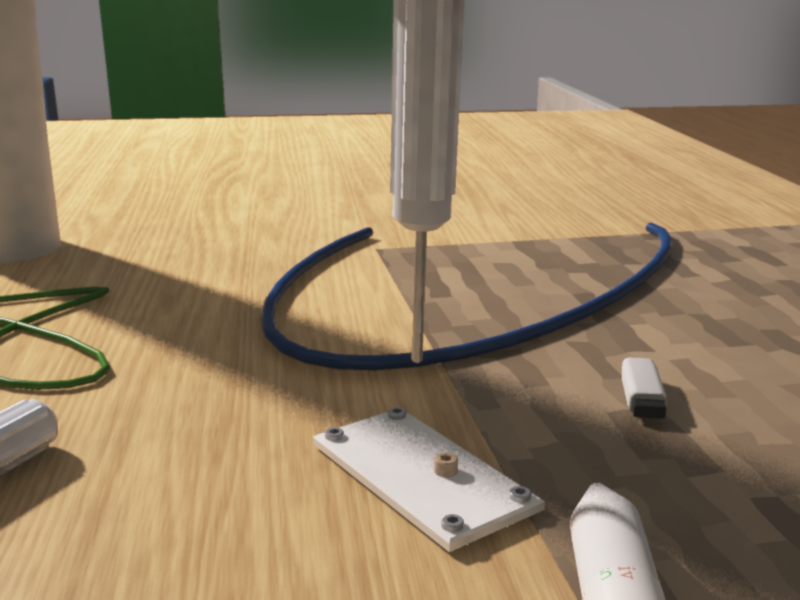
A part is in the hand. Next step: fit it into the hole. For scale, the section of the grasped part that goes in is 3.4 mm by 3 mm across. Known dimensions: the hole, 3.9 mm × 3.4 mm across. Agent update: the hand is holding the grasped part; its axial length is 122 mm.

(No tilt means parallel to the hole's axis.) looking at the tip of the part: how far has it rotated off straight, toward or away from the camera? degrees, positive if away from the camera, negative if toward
+1.9°
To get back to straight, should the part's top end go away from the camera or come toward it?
Away
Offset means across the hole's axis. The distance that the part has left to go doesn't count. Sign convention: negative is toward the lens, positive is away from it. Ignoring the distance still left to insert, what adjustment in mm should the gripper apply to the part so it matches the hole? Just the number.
4
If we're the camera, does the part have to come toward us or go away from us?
away from us
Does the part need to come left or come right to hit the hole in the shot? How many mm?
Right, 10 mm
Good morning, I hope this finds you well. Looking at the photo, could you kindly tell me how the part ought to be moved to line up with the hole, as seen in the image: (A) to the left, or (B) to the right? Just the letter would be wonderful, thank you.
B
